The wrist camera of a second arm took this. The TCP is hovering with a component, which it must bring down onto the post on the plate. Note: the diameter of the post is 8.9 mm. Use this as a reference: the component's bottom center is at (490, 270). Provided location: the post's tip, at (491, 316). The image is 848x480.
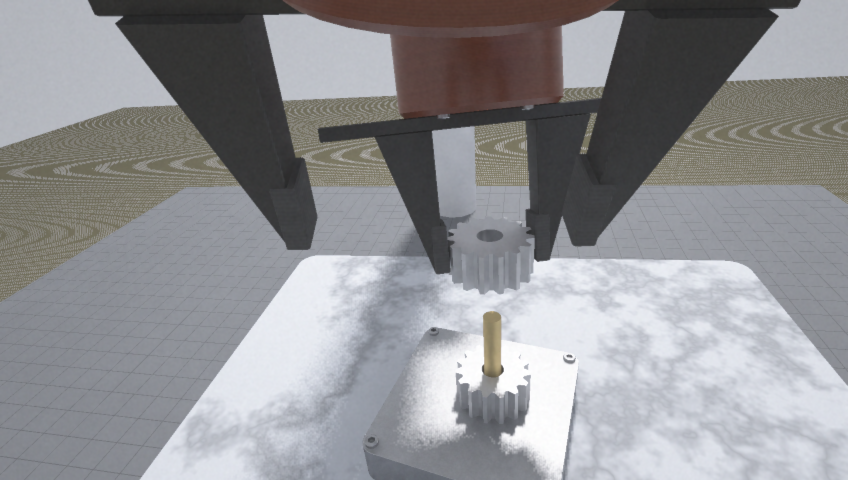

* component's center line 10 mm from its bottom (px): (490, 251)
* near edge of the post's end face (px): (492, 322)
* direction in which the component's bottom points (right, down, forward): [0.08, 0.88, 0.48]
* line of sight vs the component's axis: 57 degrees
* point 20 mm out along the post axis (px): (491, 282)
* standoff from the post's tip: 24.9 mm
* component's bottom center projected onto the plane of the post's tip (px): (490, 313)
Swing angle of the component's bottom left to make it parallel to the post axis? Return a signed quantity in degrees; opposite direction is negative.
0
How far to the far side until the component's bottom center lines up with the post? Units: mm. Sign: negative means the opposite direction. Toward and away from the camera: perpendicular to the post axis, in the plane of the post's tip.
-2.4
